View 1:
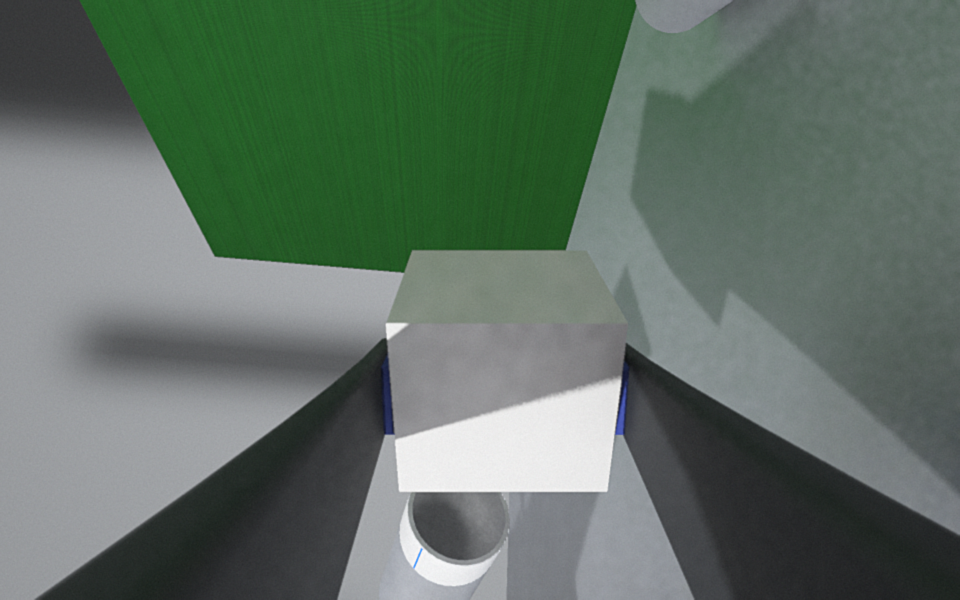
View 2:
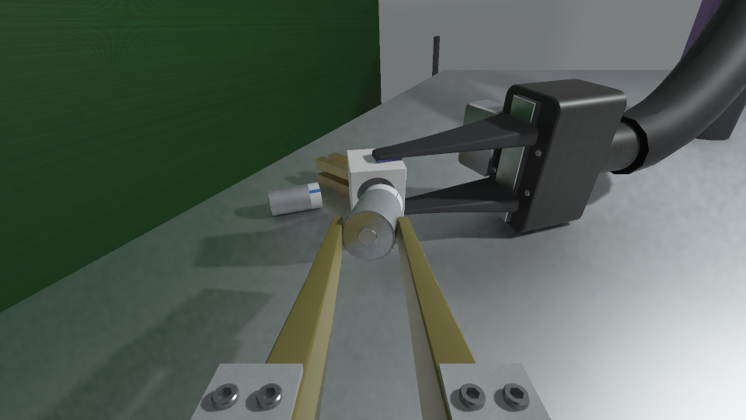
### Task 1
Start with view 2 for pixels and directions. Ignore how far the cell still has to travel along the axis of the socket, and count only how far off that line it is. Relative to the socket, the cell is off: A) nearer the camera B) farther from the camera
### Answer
A

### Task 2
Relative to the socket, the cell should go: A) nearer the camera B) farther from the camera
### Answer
B

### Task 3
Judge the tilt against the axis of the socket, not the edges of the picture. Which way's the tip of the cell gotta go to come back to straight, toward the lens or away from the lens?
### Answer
Toward

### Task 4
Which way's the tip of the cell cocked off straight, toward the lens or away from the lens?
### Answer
Away

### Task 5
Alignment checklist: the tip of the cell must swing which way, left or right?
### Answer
left

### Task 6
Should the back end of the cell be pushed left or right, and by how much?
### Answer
Right, 12°

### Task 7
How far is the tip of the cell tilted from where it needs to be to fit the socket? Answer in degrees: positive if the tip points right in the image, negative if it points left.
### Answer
+12°
